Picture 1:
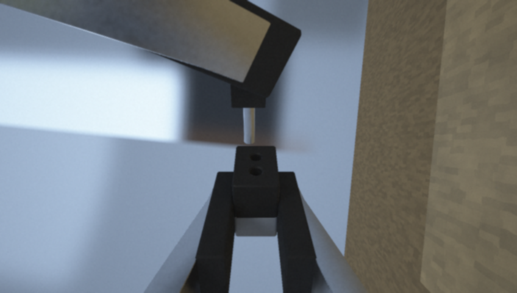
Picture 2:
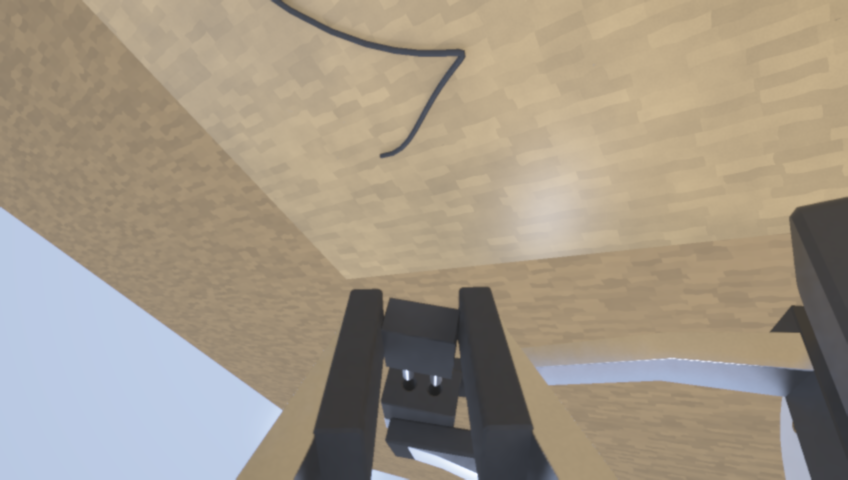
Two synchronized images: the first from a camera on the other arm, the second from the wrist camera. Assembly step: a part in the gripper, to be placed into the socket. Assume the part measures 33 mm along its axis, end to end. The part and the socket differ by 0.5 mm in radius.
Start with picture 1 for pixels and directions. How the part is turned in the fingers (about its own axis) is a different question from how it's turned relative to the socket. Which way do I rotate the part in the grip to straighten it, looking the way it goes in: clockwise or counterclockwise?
counterclockwise
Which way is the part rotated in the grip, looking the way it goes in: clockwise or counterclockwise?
clockwise
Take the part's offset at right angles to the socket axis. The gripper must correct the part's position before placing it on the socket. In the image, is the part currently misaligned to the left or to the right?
To the left
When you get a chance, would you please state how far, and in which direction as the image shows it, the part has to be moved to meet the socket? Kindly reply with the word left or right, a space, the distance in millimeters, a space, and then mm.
right 2.0 mm
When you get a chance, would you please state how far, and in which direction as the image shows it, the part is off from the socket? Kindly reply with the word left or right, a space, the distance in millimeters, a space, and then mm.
left 2.0 mm
